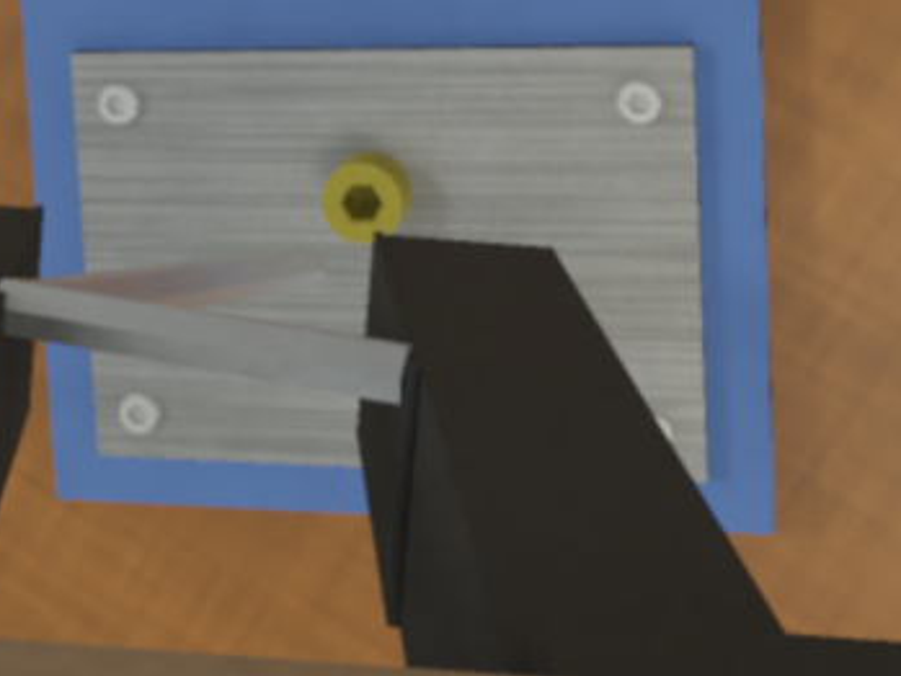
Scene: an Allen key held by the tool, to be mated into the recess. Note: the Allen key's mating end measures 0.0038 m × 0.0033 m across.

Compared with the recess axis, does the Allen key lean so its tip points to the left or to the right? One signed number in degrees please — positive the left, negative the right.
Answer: -1

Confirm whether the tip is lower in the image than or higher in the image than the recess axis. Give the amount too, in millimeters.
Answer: Lower, 0.4 mm

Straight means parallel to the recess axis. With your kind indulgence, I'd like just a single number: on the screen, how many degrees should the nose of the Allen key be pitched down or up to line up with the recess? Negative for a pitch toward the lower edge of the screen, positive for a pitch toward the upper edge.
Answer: +14°

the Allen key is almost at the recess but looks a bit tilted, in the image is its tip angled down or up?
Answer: its tip is angled down.

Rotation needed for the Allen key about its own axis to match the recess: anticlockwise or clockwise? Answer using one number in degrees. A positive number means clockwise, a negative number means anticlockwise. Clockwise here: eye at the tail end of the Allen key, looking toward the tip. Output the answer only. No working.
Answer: -8

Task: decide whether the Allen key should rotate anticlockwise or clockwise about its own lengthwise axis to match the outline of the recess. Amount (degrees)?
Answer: Anticlockwise, 8°
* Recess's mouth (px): [361, 203]
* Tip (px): [308, 266]
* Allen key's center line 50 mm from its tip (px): [131, 294]
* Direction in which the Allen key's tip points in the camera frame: [0.28, 0.11, 0.95]
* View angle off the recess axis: 19°
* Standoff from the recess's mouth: 22.2 mm
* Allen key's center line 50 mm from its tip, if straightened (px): [143, 463]
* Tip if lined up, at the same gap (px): [311, 263]
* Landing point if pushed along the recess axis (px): [358, 207]
